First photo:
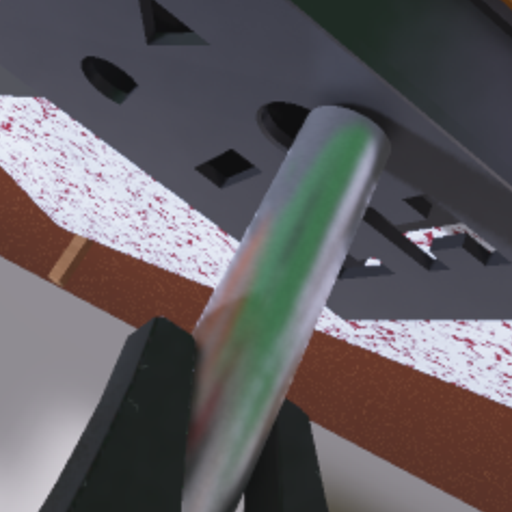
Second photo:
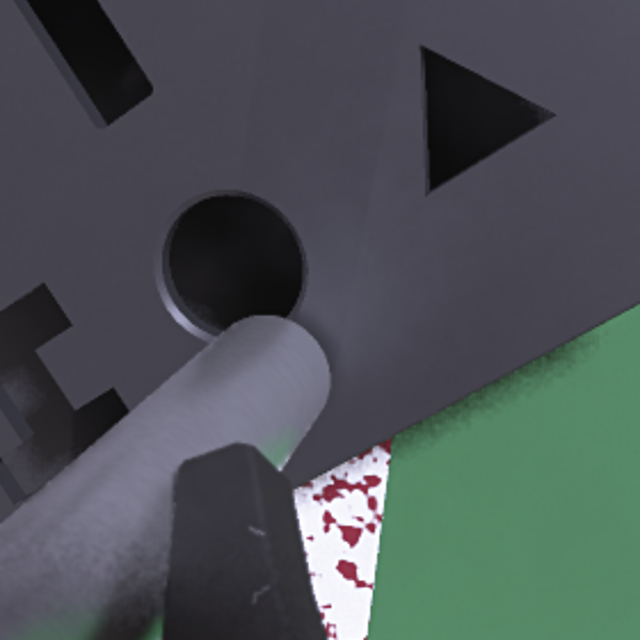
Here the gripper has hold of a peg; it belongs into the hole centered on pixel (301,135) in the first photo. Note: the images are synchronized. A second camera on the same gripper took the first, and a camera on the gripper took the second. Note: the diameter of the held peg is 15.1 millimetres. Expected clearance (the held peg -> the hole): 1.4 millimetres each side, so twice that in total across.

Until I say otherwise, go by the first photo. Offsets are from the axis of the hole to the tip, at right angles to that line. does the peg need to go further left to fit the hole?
yes

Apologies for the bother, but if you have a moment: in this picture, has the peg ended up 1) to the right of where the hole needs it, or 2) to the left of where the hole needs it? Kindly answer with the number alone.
1

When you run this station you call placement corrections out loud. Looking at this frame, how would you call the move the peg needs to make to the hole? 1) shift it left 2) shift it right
1

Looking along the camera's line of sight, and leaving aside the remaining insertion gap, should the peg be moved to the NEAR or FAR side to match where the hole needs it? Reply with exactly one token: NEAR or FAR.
FAR

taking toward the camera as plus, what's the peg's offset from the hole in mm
+11.3 mm
